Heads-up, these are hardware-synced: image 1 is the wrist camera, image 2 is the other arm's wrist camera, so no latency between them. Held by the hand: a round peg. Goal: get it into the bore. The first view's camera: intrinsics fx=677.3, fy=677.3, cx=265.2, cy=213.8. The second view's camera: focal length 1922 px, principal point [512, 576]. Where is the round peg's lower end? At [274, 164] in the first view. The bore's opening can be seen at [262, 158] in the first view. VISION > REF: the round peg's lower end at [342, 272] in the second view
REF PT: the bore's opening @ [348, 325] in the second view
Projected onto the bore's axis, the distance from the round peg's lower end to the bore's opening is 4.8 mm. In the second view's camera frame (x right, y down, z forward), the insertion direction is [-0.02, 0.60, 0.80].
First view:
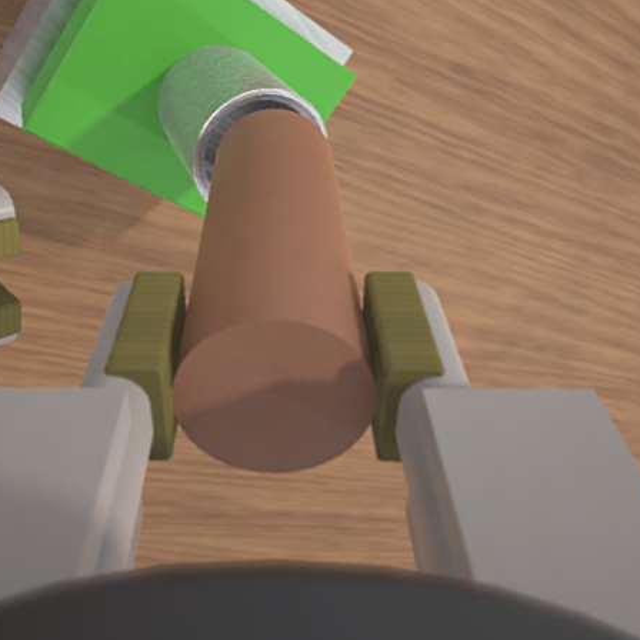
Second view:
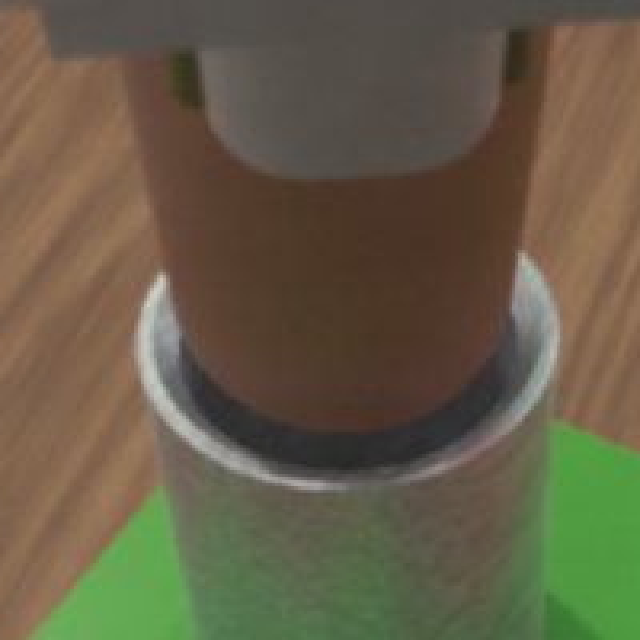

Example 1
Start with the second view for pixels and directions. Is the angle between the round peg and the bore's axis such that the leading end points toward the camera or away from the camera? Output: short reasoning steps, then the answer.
If it were straight, the round peg would be seen about 46° from end-on
It's seen about 27° from end-on
Its tail end leans 46 - 27 = 19° toward the camera, so its leading end points away from the camera
So: away
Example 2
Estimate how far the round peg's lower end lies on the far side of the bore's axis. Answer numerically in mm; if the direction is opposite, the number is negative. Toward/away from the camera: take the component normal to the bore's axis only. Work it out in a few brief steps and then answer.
The second view: leading end at [342, 272], bore at [348, 325]
The first view: leading end at [274, 164], bore at [262, 158]
Let g be the gap along the axis, d the offset away from the second view's camera, and s the offset to the right in the second view
s ≈ -0.2 mm
In the second view it looks 4.3 mm out along the axis: 0.7 g + 0.71 d = 4.3
In the first view it looks 1.1 mm across the axis (right is positive): 0.78 d - 0.62 s = 1.1
Solving: g = 4.9 mm, d = 1.3 mm
So: 1.3
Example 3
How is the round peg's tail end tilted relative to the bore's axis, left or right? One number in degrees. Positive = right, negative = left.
1
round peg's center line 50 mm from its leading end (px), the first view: [274, 282]
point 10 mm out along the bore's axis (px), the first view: [276, 174]
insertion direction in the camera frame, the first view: [-0.32, -0.44, 0.84]
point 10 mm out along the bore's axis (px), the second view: [341, 235]
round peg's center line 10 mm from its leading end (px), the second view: [340, 212]
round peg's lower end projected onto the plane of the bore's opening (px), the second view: [345, 314]
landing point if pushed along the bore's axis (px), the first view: [267, 157]
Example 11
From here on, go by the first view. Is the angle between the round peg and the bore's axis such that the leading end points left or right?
right
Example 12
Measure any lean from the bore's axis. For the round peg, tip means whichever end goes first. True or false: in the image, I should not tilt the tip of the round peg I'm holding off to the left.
False
